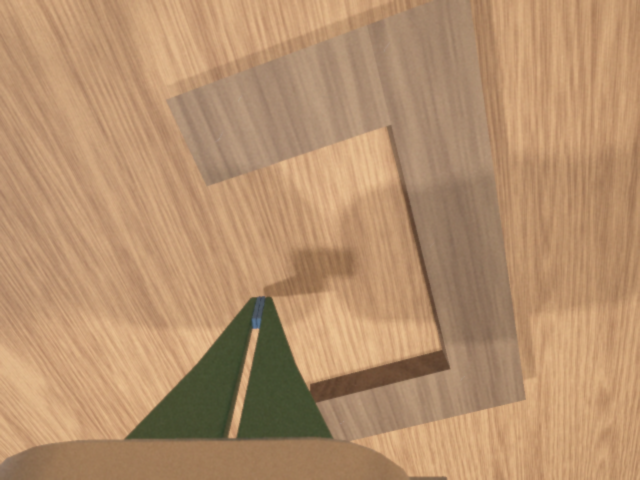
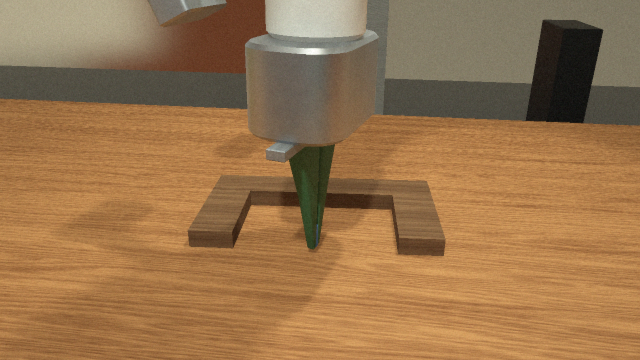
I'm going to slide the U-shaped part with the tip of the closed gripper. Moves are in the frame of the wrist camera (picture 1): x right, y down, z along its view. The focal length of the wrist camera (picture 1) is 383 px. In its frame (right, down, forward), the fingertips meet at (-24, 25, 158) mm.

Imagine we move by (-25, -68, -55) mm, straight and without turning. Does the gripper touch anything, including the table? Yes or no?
No

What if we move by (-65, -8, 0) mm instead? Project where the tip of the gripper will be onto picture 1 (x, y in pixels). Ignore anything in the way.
(104, 282)

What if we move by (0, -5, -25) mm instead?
(251, 296)

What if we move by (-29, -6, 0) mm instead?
(191, 286)
